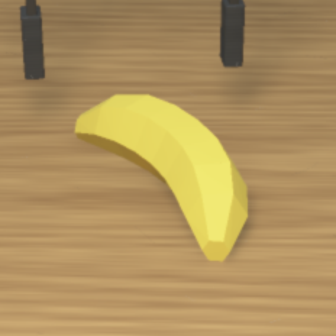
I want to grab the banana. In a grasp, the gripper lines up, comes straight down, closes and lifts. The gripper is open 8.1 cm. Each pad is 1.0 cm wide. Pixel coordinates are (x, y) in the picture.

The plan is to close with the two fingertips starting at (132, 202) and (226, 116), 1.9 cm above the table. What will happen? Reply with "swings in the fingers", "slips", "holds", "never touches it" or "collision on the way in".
slips
